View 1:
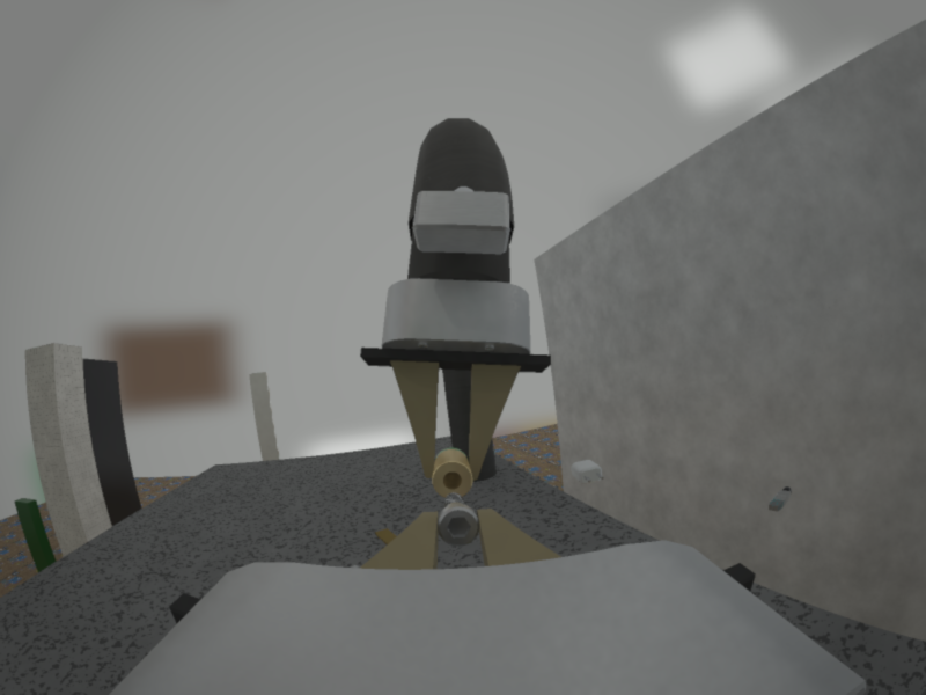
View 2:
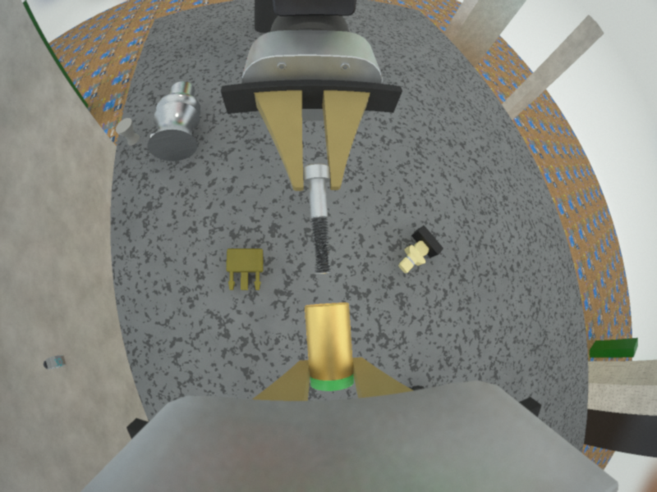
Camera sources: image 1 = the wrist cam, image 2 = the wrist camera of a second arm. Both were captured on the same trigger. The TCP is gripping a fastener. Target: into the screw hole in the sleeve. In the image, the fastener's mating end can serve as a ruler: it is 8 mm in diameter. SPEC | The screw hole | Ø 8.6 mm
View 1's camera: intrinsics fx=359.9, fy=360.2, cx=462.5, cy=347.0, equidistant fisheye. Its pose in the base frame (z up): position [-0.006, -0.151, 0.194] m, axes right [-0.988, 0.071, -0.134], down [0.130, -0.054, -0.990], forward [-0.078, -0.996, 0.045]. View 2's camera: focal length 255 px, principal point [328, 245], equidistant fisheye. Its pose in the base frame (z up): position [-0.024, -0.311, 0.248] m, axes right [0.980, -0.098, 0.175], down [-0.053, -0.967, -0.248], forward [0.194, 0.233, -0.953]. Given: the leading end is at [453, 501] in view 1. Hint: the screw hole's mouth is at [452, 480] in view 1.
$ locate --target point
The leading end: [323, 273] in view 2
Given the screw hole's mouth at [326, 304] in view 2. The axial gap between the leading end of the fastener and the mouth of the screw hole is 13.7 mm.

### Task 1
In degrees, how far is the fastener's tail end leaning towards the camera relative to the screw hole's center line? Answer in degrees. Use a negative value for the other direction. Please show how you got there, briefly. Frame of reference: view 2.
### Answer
Leading end at [323, 273]
30 mm back along its center line: [318, 206]
If it were straight, that would be at [319, 209]
The difference has a component of 3.5 px nearer to the camera
At about 0.72 px/mm, that's 3.5 / 0.72 = 4.9 mm
Its tail end leans asin(4.9 / 30) = 9° that way, so its leading end points further from the camera
=> 9
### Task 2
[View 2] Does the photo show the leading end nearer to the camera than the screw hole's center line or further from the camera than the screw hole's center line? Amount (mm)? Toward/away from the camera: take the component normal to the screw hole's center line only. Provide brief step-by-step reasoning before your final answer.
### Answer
View 2: leading end at [323, 273], screw hole at [326, 304]
View 1: leading end at [453, 501], screw hole at [452, 480]
Let g be the gap along the axis, d the offset away from view 2's camera, and s the offset to the right in view 2
s ≈ -0.6 mm
In view 2 it looks 13.9 mm out along the axis: 1.0 g + 0.04 d = 13.9
In view 1 it looks 9.1 mm out along the axis: 0.26 g + 0.96 d - 0.08 s = 9.1
Solving: g = 13.7 mm, d = 5.7 mm
=> 5.7 mm further
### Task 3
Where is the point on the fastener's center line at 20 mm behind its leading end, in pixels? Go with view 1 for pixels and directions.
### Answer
[455, 510]
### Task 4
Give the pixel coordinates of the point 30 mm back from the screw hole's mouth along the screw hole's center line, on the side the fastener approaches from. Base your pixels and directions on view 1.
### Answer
[453, 501]
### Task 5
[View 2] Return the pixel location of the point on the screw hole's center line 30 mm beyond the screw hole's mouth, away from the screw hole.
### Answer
[321, 234]
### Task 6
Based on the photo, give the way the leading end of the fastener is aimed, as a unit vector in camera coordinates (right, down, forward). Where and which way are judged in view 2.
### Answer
[0.07, 1.00, -0.03]
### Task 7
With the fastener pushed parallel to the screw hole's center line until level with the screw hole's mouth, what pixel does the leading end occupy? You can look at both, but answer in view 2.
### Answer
[325, 303]
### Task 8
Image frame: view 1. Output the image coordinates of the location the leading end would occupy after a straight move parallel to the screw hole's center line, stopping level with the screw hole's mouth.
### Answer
[453, 492]
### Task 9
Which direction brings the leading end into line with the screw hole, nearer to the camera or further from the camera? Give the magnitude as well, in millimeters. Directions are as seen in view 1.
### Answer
5.7 mm nearer
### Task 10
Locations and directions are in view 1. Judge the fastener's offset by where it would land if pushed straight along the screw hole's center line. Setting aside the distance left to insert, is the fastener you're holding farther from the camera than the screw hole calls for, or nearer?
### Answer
Farther
